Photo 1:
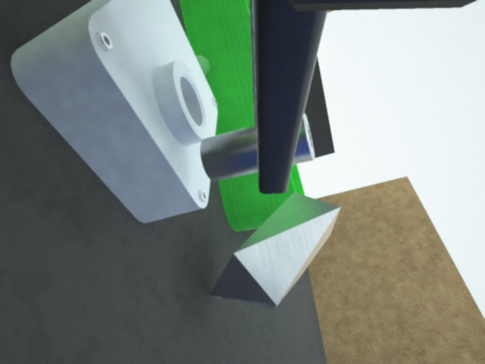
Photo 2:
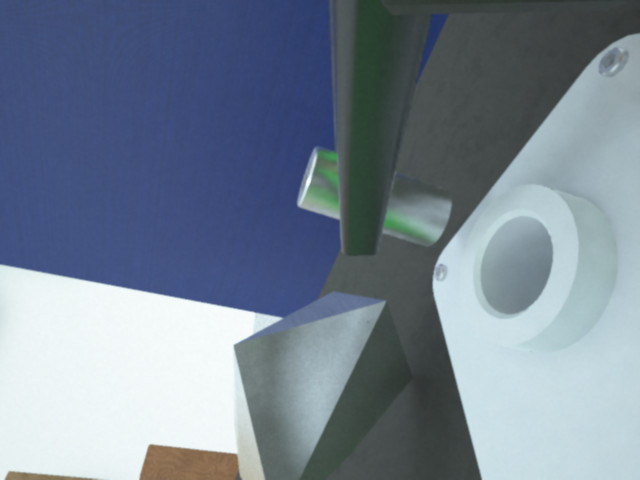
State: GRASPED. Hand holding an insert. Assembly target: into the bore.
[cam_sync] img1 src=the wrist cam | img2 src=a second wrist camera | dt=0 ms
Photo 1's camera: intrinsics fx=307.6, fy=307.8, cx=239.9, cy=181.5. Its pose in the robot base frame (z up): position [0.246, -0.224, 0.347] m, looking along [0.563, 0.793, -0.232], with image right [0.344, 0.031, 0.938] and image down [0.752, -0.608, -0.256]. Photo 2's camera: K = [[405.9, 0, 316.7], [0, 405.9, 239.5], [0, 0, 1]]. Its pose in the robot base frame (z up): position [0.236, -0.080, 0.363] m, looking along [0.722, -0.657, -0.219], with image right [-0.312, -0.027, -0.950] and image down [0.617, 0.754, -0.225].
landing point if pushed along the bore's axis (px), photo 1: (200, 162)
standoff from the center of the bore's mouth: 3.3 mm
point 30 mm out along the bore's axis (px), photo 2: (346, 222)

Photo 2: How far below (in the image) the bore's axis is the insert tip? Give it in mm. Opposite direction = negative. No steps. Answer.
-5.0

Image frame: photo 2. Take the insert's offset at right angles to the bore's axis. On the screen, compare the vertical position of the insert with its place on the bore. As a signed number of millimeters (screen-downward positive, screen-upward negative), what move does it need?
+5.0 mm

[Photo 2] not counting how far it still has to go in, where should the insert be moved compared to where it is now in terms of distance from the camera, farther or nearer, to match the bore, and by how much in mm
nearer, 23.7 mm

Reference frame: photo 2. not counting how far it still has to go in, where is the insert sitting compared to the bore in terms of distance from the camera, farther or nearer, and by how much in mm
farther, 23.7 mm
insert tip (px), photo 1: (210, 160)
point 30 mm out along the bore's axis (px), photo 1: (278, 71)

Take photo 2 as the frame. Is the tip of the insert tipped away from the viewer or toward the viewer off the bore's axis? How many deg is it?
4° toward

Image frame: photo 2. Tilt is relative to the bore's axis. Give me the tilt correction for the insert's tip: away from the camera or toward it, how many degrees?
Away from the camera, 4°
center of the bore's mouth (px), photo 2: (508, 263)
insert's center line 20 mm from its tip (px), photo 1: (272, 145)
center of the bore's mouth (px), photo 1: (193, 100)
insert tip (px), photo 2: (435, 217)
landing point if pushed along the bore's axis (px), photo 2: (447, 221)
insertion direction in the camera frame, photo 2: [0.95, 0.22, 0.22]
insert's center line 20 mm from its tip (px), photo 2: (352, 191)
